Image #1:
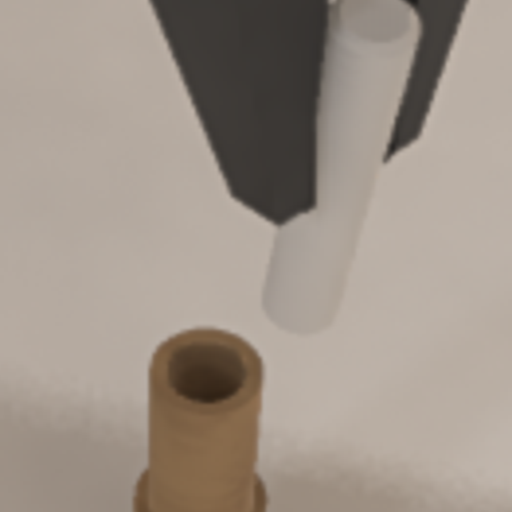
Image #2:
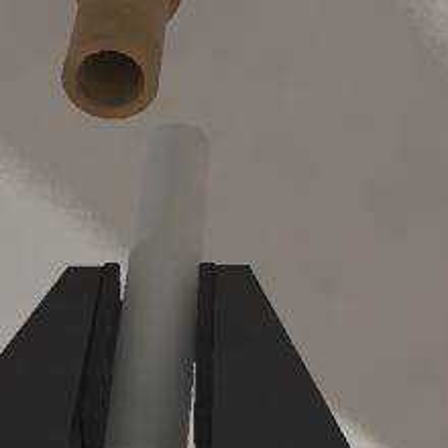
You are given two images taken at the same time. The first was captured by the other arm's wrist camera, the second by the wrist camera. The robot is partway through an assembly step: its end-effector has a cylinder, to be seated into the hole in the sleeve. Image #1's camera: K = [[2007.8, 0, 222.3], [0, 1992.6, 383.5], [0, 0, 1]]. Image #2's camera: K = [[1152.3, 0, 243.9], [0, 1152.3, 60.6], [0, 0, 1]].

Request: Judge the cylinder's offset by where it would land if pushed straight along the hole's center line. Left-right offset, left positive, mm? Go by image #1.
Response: -11.8 mm
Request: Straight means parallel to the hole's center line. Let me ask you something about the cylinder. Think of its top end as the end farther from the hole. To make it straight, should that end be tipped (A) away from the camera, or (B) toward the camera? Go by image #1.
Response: A
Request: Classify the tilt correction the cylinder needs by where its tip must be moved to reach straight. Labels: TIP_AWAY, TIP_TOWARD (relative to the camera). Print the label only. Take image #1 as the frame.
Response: TIP_TOWARD
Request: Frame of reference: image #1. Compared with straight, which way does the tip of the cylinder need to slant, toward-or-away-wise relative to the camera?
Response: Toward the camera
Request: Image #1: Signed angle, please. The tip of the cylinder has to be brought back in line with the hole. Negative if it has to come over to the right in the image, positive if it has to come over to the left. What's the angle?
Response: -5°
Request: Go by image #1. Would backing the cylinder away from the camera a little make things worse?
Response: Yes
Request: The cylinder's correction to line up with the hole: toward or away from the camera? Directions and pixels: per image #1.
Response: Toward
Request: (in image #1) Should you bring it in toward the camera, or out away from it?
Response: In toward the camera
